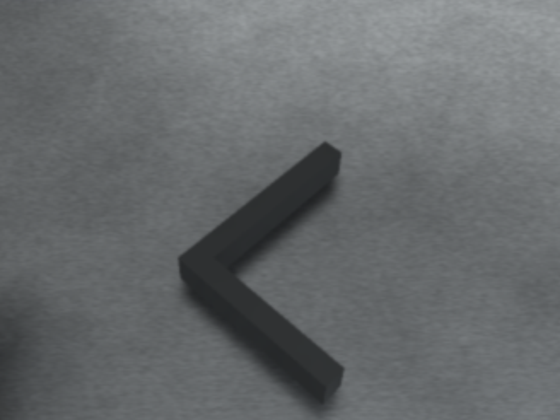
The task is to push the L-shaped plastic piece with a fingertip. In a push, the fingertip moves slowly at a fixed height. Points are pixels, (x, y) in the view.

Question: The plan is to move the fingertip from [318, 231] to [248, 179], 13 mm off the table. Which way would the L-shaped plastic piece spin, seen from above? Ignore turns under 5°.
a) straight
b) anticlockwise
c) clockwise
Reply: b
